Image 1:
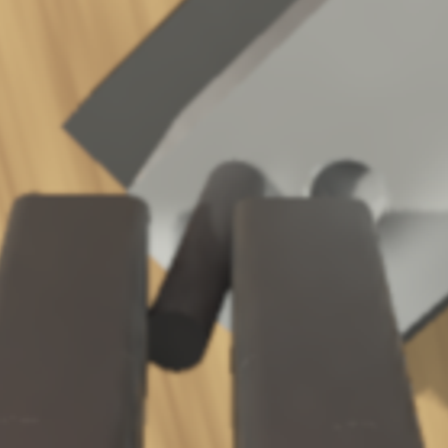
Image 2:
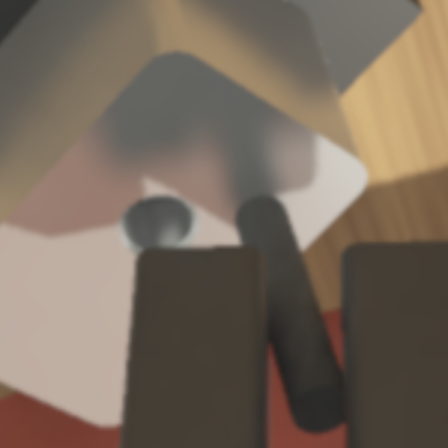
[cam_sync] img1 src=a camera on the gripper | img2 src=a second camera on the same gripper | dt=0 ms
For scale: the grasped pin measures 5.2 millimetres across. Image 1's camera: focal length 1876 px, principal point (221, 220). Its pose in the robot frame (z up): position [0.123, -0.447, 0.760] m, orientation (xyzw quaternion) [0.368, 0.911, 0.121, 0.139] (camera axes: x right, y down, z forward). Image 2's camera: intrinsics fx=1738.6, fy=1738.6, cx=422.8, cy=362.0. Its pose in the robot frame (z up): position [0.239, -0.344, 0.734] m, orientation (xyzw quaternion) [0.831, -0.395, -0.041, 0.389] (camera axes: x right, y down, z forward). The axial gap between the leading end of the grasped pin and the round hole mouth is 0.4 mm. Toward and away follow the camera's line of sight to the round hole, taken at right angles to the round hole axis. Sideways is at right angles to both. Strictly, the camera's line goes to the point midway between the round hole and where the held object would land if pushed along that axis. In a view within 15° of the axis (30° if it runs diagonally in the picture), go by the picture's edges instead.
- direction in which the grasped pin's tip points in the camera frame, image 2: [-0.24, -0.61, 0.75]
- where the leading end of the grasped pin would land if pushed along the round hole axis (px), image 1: (236, 186)
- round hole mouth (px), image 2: (159, 226)
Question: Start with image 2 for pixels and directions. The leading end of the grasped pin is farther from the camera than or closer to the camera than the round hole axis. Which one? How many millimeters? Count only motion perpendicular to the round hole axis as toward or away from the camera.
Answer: farther, 1.6 mm
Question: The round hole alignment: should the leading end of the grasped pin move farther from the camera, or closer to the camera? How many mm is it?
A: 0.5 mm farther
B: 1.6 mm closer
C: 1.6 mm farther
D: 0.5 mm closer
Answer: B
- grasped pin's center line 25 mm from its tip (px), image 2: (313, 383)
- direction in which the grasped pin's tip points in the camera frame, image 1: [0.17, -0.41, 0.90]
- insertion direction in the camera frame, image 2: [-0.24, -0.68, 0.69]
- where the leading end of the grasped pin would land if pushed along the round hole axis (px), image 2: (260, 216)
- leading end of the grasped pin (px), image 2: (261, 218)
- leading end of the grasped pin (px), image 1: (235, 187)
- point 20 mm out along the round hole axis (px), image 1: (320, 280)
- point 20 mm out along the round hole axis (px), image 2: (190, 373)
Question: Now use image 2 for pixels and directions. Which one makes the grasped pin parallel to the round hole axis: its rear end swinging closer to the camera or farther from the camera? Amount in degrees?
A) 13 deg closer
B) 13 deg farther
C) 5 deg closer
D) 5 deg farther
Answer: D
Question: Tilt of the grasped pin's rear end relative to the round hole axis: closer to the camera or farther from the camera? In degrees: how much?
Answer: closer, 5 deg
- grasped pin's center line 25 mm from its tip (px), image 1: (182, 319)
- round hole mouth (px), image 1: (346, 198)
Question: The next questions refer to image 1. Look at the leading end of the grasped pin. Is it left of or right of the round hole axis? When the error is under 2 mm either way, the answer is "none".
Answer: left
